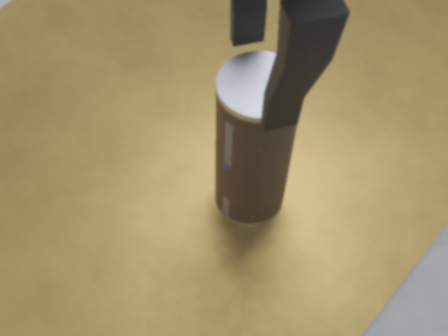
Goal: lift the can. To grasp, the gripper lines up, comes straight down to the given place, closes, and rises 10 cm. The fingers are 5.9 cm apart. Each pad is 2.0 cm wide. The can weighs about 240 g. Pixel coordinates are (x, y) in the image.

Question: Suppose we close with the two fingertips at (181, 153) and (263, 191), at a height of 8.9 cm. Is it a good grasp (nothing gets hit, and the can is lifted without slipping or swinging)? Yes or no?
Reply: No
